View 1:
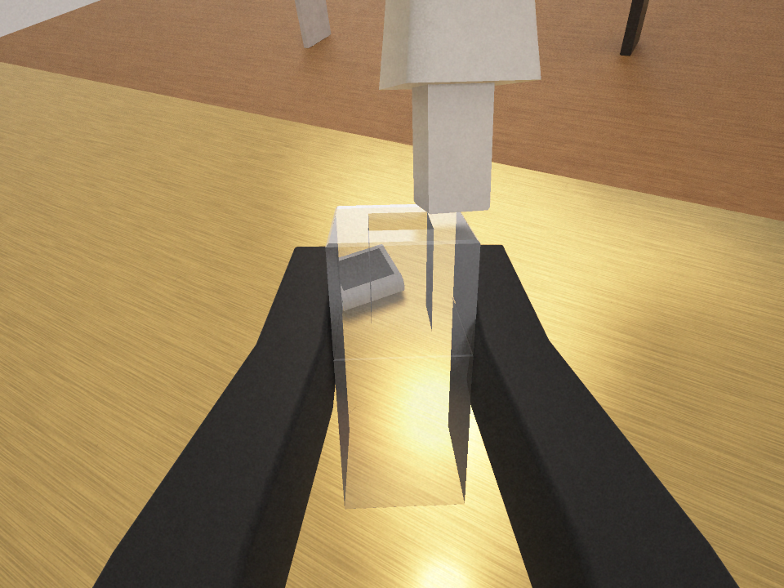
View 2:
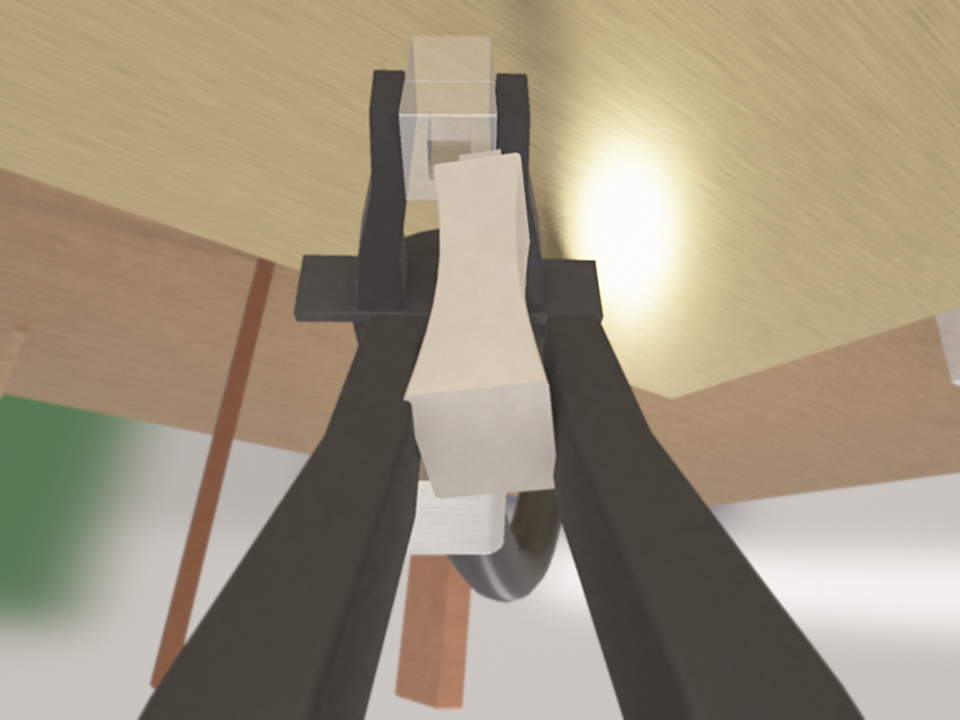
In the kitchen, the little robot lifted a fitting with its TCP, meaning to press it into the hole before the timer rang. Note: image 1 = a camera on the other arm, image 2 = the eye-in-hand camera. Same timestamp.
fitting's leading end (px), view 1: [450, 206]
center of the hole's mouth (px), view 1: [399, 220]
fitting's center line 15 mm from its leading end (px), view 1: [451, 96]
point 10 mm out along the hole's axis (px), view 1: [398, 151]
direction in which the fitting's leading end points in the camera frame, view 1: [0.03, 0.94, 0.35]
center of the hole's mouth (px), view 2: [449, 160]
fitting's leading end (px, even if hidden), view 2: [482, 170]
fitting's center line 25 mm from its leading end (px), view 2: [483, 228]
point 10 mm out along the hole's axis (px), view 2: [448, 184]
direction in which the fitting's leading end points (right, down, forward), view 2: [0.00, -0.67, 0.75]
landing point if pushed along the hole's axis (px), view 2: [482, 165]
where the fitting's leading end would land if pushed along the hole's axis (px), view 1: [449, 221]

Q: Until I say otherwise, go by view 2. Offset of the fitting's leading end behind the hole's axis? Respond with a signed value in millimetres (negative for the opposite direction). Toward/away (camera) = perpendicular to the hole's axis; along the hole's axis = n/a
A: +1.2

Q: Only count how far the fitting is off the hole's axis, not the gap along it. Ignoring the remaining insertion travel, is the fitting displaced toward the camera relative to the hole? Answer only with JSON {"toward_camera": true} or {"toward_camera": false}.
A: {"toward_camera": false}

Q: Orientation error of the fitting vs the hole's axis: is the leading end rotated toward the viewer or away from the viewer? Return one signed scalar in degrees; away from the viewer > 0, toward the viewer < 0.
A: +4

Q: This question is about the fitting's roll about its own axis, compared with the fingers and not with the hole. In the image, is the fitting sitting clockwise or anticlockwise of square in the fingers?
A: anticlockwise

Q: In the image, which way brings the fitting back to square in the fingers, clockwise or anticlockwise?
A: clockwise

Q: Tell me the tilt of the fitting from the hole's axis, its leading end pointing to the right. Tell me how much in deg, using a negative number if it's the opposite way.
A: +1

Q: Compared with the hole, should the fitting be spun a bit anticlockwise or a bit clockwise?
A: clockwise

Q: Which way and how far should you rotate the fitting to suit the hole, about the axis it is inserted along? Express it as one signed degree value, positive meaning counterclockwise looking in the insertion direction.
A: -9°

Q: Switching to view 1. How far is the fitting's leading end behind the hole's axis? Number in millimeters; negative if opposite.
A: -0.5
